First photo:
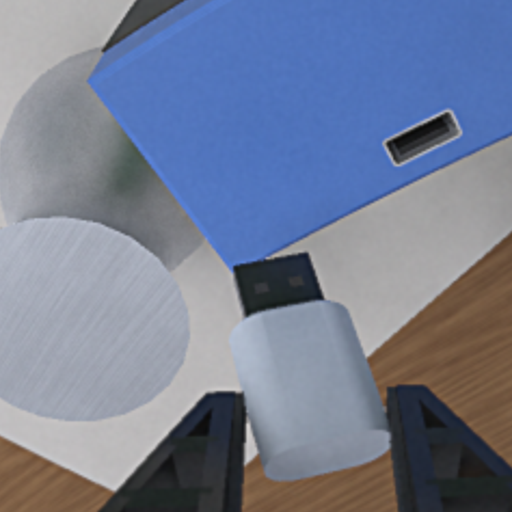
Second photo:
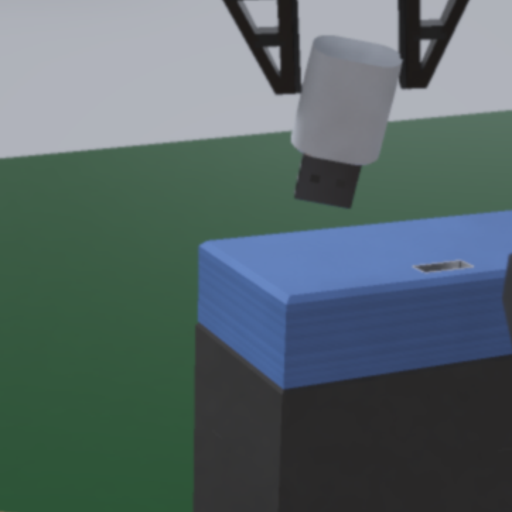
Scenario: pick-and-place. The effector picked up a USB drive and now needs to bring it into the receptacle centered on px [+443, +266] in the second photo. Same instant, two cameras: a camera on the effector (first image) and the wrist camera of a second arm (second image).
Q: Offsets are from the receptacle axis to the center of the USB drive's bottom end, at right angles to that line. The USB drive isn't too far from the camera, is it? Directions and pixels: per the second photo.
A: No, it isn't.
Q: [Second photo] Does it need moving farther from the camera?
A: Yes.
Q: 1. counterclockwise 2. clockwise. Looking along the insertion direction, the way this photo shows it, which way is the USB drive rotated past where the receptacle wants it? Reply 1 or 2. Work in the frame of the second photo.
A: 2
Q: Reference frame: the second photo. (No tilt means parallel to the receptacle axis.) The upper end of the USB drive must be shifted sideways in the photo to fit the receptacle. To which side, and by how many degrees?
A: Left, 10°
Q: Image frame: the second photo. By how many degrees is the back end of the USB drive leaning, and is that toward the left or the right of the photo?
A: 10°, toward the right.
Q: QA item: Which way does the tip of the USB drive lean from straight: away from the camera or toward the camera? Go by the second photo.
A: The tip leans 17° away from the camera.
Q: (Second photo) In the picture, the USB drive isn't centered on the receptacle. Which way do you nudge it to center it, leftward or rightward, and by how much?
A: Rightward, 26.5 mm
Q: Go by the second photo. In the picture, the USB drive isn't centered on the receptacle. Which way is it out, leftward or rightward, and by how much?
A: Leftward, 26.5 mm
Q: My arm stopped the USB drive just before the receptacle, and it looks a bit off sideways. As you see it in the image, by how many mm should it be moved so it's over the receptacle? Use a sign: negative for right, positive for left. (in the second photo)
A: -26.5 mm
